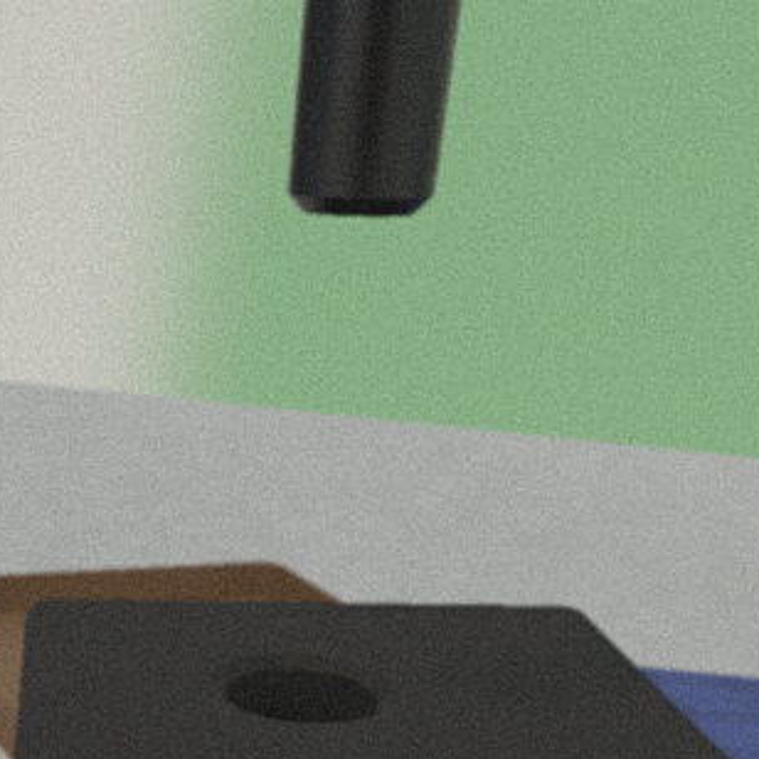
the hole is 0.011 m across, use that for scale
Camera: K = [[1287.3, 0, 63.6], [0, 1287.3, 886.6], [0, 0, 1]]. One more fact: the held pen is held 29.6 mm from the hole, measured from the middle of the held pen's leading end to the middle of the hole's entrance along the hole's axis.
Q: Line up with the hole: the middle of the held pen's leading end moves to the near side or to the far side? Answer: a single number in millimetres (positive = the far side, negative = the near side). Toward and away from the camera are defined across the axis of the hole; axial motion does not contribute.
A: 0
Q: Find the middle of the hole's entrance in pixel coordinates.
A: (302, 686)
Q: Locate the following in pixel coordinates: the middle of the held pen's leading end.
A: (357, 213)
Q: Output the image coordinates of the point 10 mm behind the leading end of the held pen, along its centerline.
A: (381, 5)
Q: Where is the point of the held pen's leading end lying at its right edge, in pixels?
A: (414, 214)
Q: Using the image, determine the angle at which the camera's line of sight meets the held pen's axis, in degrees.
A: 86
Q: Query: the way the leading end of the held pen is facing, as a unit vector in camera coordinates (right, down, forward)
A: [-0.01, 0.85, 0.52]
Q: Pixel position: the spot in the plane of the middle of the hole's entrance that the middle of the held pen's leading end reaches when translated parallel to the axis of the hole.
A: (302, 687)
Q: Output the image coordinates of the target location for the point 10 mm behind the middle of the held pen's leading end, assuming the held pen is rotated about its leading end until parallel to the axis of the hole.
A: (382, 5)
